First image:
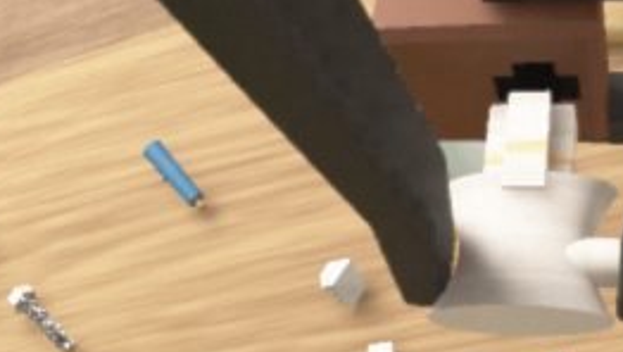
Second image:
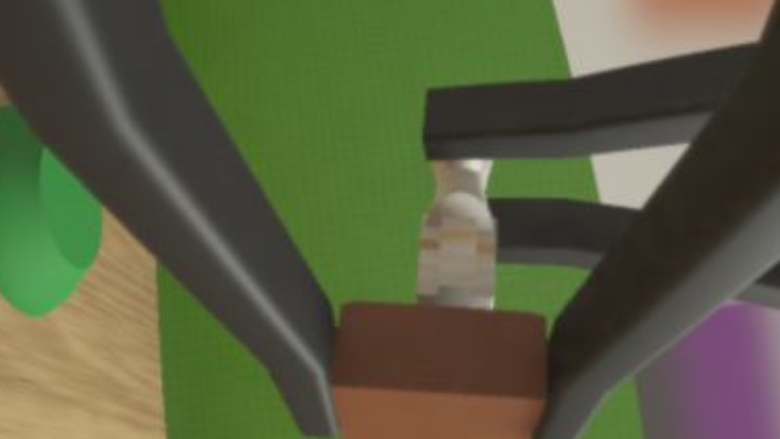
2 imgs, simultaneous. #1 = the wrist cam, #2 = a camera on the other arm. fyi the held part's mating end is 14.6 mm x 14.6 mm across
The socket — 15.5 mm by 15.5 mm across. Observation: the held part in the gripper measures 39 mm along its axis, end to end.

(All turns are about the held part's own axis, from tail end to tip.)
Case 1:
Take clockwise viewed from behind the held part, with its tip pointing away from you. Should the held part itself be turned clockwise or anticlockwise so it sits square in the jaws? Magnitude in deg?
8 degrees clockwise

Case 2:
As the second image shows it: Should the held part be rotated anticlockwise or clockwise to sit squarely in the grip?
Anticlockwise

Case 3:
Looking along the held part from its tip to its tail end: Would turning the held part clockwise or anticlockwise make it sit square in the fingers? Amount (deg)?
8 degrees anticlockwise

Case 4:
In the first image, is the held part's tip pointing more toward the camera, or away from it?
Away

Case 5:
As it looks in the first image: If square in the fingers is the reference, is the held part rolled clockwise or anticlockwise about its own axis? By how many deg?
8 degrees anticlockwise
